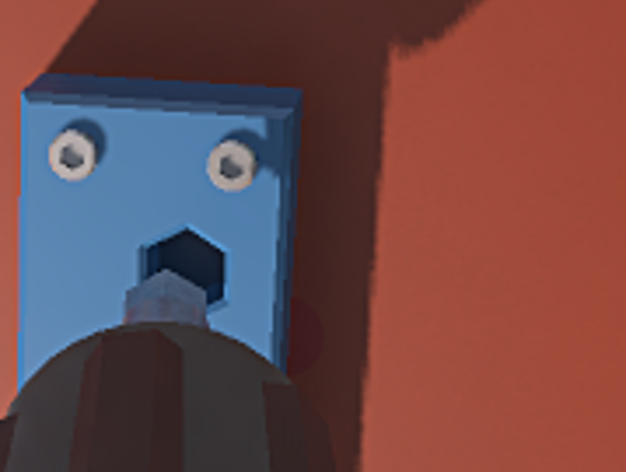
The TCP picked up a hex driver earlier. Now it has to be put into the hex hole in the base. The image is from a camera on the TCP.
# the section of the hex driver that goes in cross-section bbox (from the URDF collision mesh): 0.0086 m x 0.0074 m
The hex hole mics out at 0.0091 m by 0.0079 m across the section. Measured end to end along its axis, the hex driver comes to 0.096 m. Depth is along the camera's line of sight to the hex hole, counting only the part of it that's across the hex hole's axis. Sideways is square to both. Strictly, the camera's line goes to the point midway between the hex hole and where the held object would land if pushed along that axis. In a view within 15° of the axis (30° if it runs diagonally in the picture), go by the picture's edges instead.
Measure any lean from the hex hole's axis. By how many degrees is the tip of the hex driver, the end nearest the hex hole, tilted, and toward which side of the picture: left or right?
6° to the left
